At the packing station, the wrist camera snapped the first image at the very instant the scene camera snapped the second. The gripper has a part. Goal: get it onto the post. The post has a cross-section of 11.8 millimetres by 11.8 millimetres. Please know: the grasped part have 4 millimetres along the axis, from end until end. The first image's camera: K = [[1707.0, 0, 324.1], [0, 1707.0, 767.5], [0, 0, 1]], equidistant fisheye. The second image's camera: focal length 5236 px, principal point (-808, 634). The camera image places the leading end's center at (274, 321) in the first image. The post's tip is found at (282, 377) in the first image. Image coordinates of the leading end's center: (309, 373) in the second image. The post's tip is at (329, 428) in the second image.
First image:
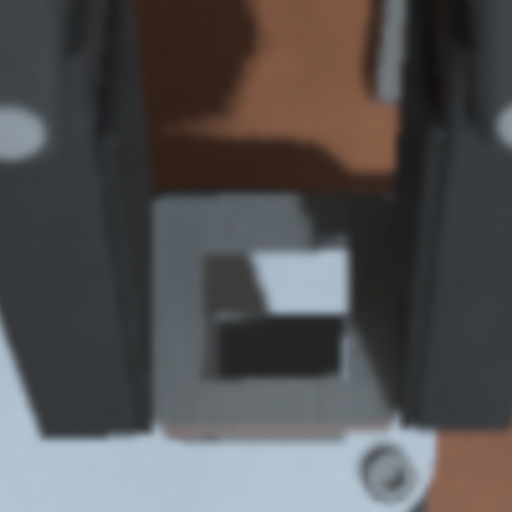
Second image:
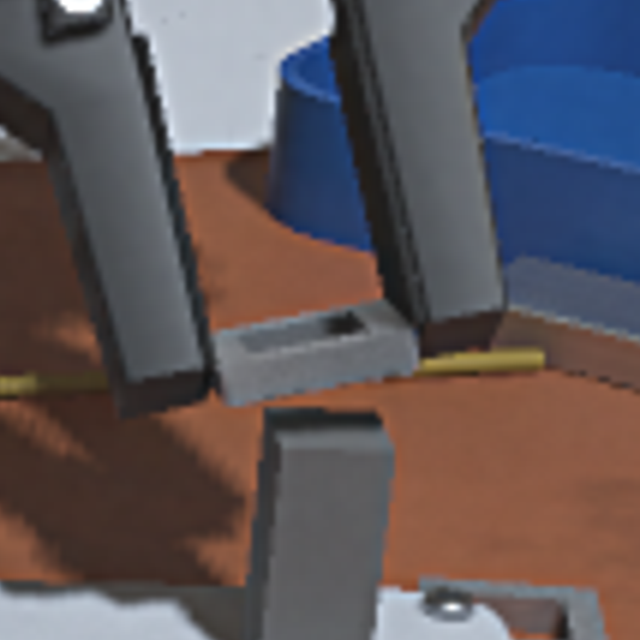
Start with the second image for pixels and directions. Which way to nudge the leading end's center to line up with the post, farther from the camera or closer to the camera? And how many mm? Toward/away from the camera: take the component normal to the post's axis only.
closer, 4 mm
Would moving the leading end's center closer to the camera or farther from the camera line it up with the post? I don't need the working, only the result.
closer
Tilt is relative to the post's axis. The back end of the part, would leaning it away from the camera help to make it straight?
No
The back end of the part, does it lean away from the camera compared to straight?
Yes
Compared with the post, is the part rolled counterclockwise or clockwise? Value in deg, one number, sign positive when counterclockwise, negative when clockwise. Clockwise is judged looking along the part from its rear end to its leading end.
-0.6
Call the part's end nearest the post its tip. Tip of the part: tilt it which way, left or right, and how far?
15.4° to the left
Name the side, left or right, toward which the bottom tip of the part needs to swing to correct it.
left
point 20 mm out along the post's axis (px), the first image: (343, 370)
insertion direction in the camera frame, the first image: [-0.26, -0.19, 0.95]
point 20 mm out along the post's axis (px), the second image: (349, 248)
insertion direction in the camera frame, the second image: [-0.01, 0.91, 0.41]
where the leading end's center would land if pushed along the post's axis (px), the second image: (305, 411)
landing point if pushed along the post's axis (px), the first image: (263, 324)
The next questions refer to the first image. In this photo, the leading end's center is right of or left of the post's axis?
left
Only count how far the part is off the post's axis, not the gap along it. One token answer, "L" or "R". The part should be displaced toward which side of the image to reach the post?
R
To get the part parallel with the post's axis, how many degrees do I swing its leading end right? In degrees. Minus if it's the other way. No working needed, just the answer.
-13.3
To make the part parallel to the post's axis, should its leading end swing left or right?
left
